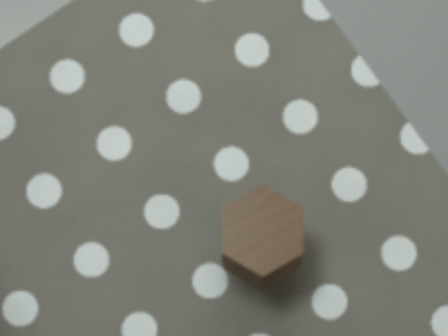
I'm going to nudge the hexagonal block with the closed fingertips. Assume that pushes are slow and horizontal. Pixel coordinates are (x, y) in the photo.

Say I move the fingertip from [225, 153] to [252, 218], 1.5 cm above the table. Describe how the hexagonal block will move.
It slides along with almost no turn.
